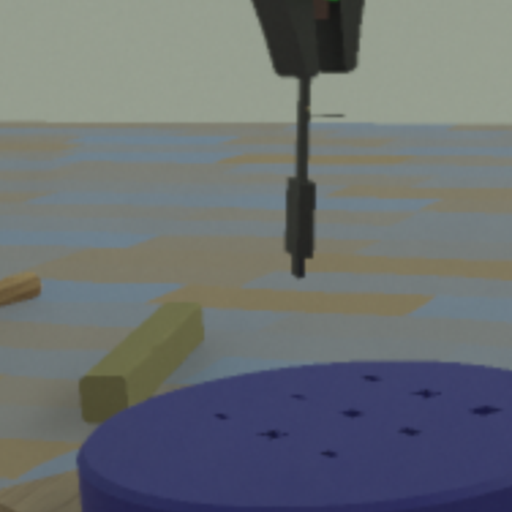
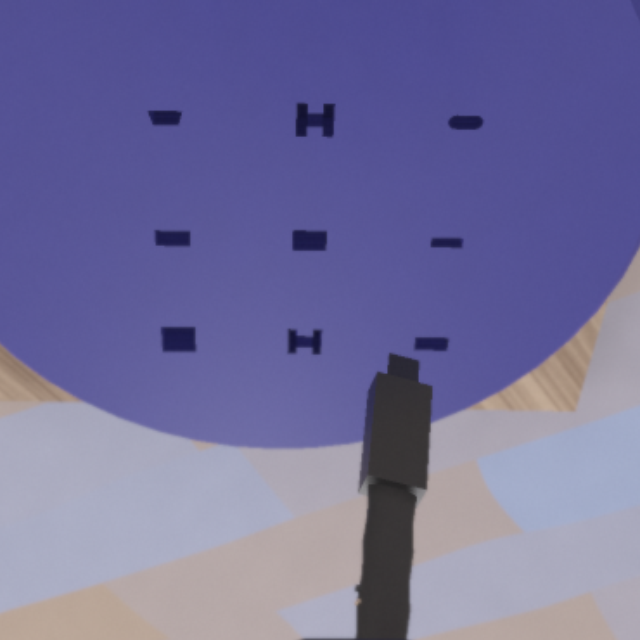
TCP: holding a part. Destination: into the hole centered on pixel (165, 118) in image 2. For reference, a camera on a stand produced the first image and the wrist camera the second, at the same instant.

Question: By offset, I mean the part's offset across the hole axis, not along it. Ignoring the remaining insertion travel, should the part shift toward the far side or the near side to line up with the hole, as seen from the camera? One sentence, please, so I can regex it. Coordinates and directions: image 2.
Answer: It should shift toward the near side.
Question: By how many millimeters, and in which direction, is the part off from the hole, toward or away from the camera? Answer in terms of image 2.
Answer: 16.4 mm away from the camera
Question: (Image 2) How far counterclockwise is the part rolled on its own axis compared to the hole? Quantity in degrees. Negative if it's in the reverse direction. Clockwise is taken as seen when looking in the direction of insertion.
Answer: -13
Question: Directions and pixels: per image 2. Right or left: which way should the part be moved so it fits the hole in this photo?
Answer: left
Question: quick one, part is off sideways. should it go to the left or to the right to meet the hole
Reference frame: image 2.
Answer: to the left
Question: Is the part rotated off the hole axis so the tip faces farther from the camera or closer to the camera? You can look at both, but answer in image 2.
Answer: closer
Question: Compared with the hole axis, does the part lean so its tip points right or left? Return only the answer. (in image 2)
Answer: right
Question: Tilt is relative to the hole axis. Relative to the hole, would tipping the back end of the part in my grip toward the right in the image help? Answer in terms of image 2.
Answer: Yes
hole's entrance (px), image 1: (329, 454)
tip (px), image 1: (298, 276)
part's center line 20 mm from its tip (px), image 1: (301, 183)
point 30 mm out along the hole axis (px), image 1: (319, 304)
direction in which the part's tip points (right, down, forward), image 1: [-0.06, 0.96, 0.27]
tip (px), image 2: (402, 360)
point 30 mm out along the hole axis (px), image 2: (145, 261)
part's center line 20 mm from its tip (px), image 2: (392, 487)
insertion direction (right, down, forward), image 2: [0.03, -0.72, 0.69]
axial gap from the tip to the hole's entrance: 28.7 mm
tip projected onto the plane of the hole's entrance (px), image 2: (388, 221)
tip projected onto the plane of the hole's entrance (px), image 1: (307, 407)
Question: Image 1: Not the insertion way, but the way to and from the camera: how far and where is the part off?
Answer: 34.6 mm too far from the camera
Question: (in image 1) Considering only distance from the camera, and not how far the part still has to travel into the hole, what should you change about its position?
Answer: Move it closer to the camera
